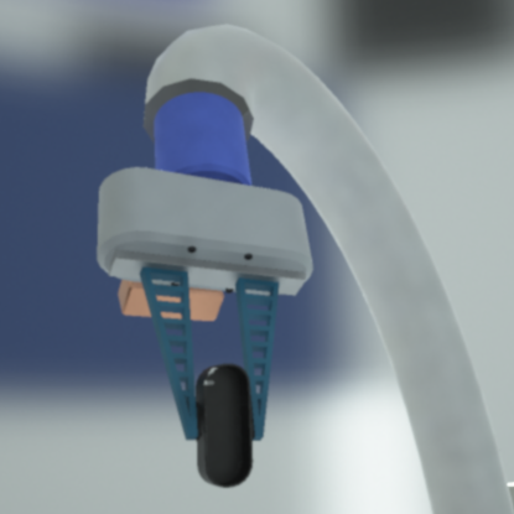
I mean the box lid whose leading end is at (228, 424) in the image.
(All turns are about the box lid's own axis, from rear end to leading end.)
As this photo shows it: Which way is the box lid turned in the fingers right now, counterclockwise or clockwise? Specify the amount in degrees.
Counterclockwise, 6°
